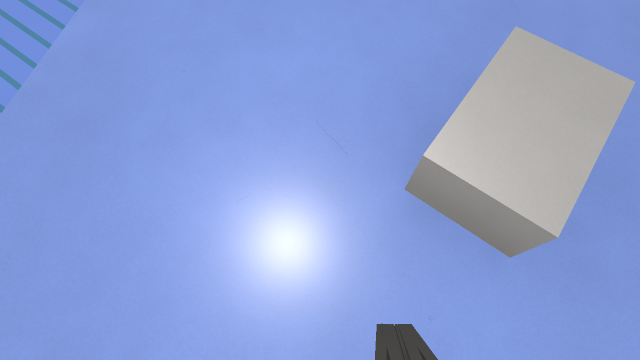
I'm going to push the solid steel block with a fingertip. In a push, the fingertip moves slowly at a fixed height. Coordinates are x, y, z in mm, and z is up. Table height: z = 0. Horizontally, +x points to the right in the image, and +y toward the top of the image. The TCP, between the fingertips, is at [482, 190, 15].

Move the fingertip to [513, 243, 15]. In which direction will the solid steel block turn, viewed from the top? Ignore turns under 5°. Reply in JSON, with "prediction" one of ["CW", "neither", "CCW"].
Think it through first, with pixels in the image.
The push goes from [393, 330] to [482, 143].
In the image, it goes mostly up.
The center of mass is at [513, 138]. Projected to the push's height, it's at [517, 134].
The push's line passes left of the center of mass.
Pushing up, left of the center of mass, turns it clockwise.
Answer: {"prediction": "CW"}

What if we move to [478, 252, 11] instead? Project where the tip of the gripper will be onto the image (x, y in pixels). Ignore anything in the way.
[362, 126]

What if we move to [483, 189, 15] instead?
[401, 335]

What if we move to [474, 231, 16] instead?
[357, 178]
